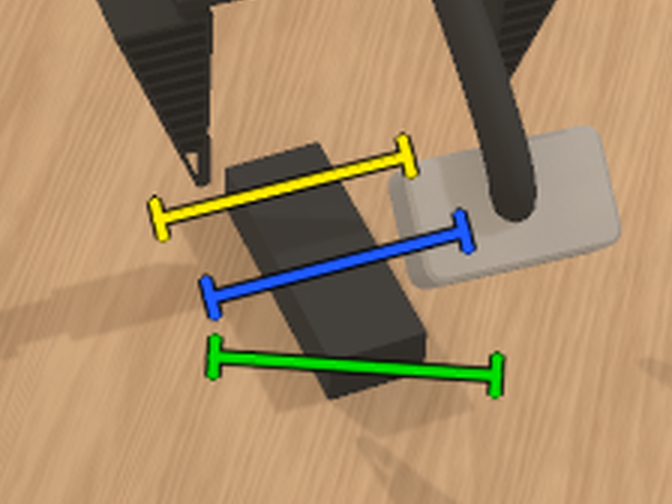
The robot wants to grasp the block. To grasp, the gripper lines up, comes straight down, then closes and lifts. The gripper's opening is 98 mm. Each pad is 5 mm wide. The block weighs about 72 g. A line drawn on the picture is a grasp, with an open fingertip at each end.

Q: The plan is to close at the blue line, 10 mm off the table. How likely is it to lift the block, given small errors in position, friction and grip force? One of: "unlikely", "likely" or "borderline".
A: likely
